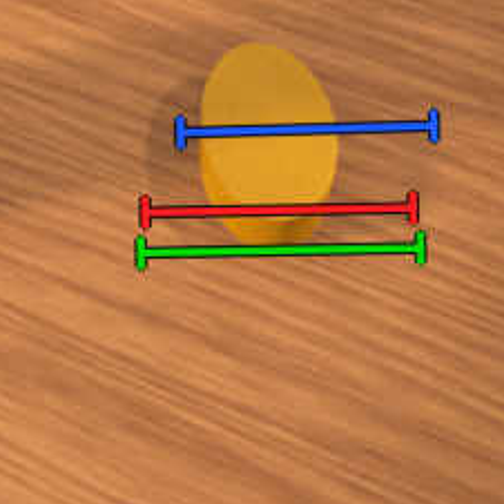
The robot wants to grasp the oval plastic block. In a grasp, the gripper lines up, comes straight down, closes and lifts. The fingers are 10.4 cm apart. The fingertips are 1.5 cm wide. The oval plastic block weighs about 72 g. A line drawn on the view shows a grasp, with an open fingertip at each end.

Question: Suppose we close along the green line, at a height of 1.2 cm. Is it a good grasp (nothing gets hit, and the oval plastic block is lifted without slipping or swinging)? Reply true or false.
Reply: false
